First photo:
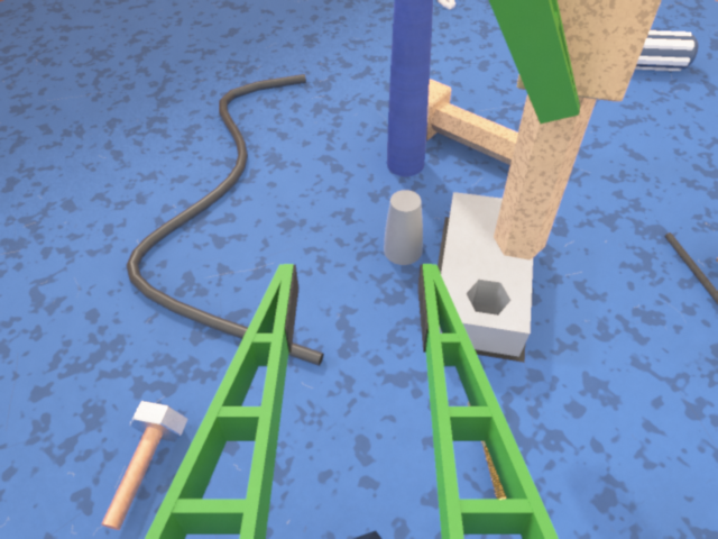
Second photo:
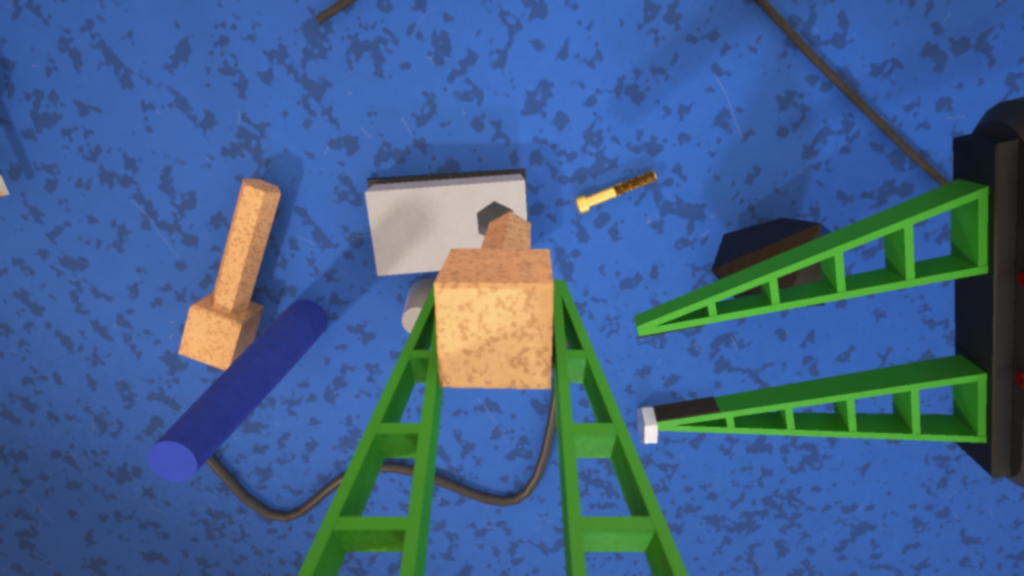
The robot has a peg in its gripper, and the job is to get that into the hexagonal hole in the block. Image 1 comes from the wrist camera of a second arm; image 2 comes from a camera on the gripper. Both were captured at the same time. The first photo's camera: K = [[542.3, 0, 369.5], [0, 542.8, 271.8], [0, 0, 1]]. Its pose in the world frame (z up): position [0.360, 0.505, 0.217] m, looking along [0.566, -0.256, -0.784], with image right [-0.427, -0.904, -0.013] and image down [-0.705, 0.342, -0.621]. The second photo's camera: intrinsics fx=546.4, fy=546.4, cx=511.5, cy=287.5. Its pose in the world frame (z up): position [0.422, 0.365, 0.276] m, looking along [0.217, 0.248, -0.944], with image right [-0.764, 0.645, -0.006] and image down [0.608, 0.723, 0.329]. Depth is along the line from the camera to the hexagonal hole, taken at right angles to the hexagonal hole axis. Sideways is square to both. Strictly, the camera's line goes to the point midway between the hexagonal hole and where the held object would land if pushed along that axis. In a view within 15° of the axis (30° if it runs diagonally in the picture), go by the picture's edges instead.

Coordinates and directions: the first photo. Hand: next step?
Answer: Swing the peg's tail end 6° closer to the camera, pivoting on its tip. Twist it 3° counterclockwise, as seen from its tail end. Move the peg 4.9 mm left and 2.9 mm farther from the camera. Then guide it straight in.
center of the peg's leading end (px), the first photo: x=518, y=242
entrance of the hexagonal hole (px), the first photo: x=488, y=296
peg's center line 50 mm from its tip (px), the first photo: x=553, y=125
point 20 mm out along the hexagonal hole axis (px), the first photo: x=495, y=271
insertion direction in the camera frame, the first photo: [0.03, 0.56, 0.83]
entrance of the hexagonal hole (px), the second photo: x=495, y=221
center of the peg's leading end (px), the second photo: x=510, y=234
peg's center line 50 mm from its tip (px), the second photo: x=504, y=274
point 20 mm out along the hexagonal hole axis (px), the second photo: x=497, y=231
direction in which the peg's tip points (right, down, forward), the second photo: [0.03, -0.33, 0.94]
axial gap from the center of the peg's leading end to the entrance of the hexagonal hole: 45.4 mm
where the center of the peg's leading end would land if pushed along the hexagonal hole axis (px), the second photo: x=503, y=212
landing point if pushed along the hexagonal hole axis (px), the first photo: x=497, y=305

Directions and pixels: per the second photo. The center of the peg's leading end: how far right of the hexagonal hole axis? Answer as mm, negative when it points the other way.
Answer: 3.4

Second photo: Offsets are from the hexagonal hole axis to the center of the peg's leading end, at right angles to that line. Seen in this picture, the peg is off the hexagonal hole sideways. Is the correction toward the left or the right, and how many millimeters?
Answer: Toward the left, 3.4 mm
